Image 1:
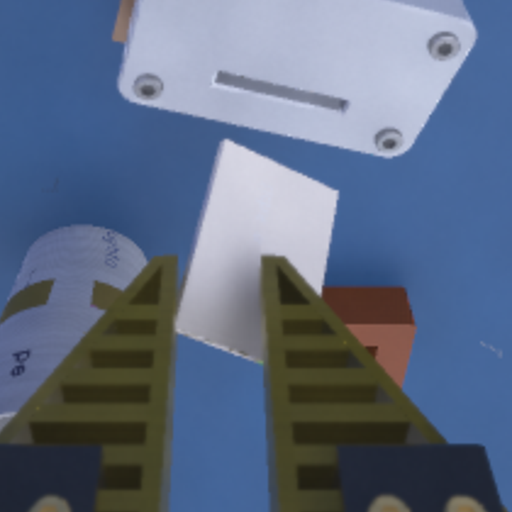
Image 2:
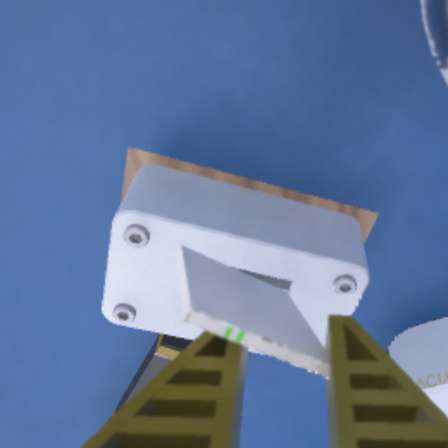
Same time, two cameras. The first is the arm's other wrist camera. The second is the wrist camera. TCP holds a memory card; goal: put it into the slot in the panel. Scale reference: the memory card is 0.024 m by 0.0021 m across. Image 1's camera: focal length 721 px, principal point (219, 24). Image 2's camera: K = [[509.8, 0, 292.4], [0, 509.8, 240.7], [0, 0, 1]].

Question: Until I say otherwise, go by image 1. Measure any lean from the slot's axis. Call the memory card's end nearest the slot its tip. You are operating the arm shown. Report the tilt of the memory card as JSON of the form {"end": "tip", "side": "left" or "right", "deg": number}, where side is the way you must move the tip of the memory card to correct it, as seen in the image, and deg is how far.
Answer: {"end": "tip", "side": "left", "deg": 16}

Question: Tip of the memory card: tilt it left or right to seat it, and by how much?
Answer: Left by 16°

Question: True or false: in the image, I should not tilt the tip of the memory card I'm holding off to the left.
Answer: False

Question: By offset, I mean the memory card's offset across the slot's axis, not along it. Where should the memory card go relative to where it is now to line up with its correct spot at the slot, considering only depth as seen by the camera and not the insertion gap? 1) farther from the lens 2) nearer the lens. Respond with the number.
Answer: 2

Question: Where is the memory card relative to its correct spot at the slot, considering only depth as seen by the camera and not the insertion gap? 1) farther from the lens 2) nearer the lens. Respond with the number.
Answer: 1

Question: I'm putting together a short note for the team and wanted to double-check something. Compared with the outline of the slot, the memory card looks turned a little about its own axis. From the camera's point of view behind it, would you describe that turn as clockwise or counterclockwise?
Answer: Clockwise

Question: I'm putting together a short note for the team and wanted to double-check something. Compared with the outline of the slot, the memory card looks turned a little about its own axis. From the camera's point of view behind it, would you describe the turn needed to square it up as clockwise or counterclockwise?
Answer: Counterclockwise

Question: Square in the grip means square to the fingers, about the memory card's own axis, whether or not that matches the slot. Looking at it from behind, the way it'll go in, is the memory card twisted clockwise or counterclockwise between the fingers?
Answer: clockwise

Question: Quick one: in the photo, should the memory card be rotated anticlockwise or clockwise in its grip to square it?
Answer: It should be rotated anticlockwise in its grip.

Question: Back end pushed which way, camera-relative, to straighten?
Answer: Toward the camera.

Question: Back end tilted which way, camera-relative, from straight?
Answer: Away from the camera.

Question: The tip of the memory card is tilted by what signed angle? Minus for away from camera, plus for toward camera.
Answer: +19°

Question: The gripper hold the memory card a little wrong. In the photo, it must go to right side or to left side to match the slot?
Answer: Right side
